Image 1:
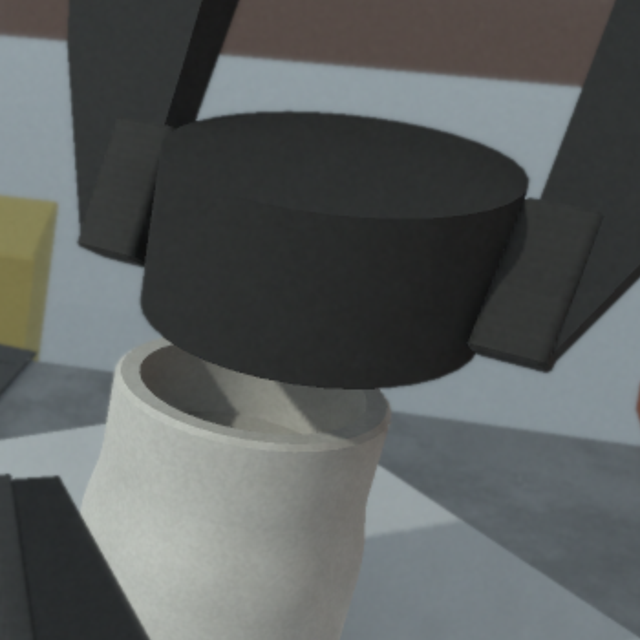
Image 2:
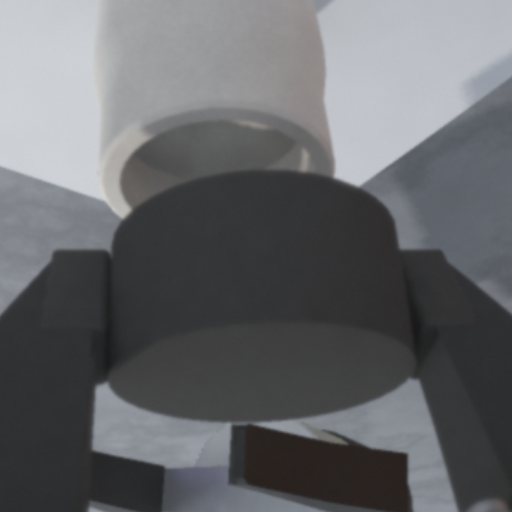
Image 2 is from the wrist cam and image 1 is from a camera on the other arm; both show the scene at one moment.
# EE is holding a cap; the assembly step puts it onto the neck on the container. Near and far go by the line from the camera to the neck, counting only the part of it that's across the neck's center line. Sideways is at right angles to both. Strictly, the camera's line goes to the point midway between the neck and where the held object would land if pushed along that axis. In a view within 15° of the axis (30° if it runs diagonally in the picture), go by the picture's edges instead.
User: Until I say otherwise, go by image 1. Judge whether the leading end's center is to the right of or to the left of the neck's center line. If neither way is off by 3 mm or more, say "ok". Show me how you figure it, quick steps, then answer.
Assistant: Leading end at [304, 316], neck at [251, 383]
Gap along the axis ≈ 13.0 mm
Pushed straight on, it lands at [285, 395]
Its miss has a component of 35.8 px to the right
Scale that way ≈ 6.74 px/mm
Offset = 35.8 / 6.74 = 5.3 mm
Answer: right

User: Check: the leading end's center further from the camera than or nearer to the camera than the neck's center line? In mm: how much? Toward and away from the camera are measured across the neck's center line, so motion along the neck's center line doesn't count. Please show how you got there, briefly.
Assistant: Image 1: leading end at [304, 316], neck at [251, 383]
Image 2: leading end at [254, 249], neck at [217, 183]
Let g be the gap along the axis, d the offset away from image 1's camera, and s the offset to the right in image 1
s ≈ 5.3 mm
In image 1 it looks 11.1 mm out along the axis: 0.92 g + 0.39 d - 0.01 s = 11.1
In image 2 it looks 11.3 mm out along the axis: 0.81 g - 0.58 d - 0.1 s = 11.3
Solving: g = 13.0 mm, d = -2.2 mm
Answer: 2.2 mm nearer

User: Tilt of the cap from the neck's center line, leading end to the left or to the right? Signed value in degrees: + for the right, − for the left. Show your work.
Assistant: Leading end at [304, 316]
20 mm back along its center line: [333, 183]
If it were straight, that would be at [337, 181]
The difference has a component of 3.4 px to the left
At about 7.53 px/mm, that's 3.4 / 7.53 = 0.5 mm
Its rear end leans asin(0.5 / 20) = 1° that way, so its leading end points to the right
Answer: +1

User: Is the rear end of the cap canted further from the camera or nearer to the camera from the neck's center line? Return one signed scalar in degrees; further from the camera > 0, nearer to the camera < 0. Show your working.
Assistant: If it were straight, the cap would be seen about 70° from end-on
It's seen about 68° from end-on
Its rear end leans 70 - 68 = 2° nearer to the camera, so its leading end points further from the camera
Answer: -2
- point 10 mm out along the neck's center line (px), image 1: [264, 323]
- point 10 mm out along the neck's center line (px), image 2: [220, 232]
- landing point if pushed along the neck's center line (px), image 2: [249, 186]
